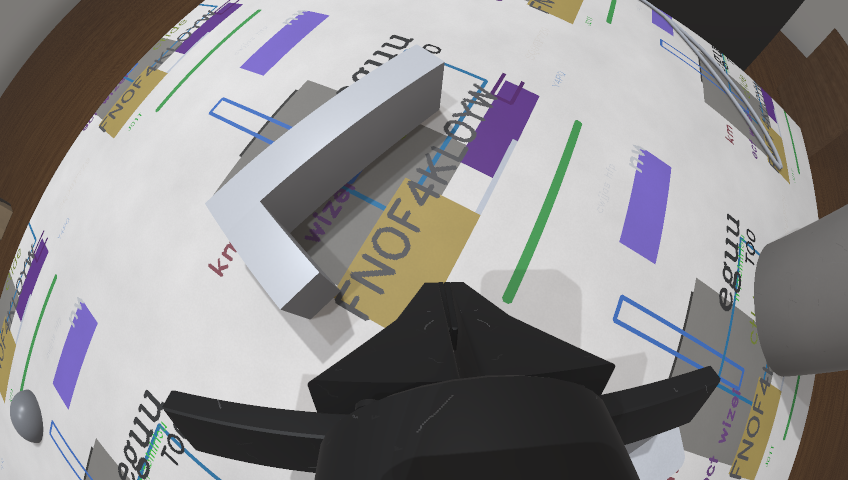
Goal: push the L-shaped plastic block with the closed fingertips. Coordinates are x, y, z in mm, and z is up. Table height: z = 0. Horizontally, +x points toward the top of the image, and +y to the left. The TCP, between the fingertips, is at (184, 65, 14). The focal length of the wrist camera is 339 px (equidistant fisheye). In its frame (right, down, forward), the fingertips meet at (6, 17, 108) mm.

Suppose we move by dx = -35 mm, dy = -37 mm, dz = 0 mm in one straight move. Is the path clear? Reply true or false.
true

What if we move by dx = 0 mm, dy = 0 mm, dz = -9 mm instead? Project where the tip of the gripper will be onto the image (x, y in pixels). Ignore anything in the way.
(441, 296)
